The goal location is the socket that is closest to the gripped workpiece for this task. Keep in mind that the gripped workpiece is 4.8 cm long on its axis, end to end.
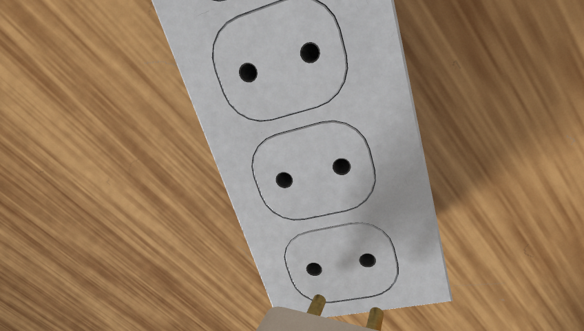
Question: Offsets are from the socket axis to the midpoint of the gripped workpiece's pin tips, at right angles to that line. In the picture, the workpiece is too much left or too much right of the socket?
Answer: Too much right
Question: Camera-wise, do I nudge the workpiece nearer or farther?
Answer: nearer
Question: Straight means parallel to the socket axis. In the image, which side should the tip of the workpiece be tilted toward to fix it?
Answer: Left
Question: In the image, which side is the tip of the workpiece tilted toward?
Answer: Right
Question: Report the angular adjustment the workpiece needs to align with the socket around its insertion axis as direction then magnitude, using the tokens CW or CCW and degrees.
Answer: CCW 15
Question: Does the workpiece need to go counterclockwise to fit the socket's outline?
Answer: Yes
